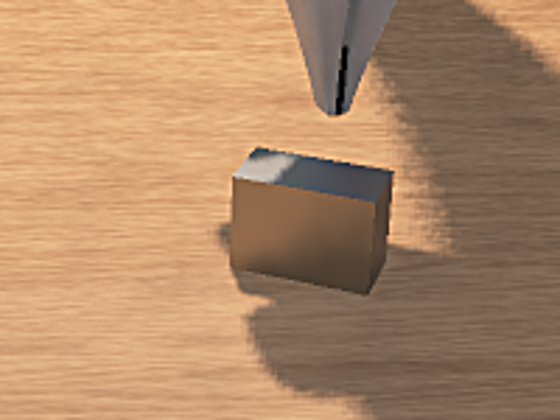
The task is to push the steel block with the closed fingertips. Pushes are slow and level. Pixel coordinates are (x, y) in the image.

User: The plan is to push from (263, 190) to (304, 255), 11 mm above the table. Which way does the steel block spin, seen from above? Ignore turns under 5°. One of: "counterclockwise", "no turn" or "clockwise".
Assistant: counterclockwise
